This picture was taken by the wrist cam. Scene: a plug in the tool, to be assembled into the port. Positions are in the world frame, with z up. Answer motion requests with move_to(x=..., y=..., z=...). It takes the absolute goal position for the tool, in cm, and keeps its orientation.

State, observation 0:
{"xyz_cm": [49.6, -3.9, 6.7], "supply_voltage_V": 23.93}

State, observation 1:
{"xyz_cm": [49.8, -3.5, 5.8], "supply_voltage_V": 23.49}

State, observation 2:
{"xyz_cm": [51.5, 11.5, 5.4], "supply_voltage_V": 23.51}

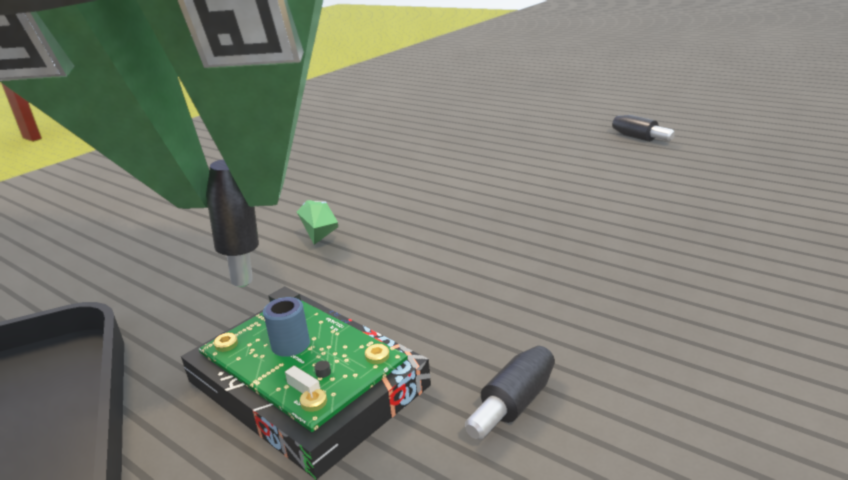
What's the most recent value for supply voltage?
23.51 V
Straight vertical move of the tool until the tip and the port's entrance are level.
move_to(x=51.5, y=11.5, z=4.6)
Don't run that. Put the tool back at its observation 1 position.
move_to(x=49.8, y=-3.5, z=5.8)
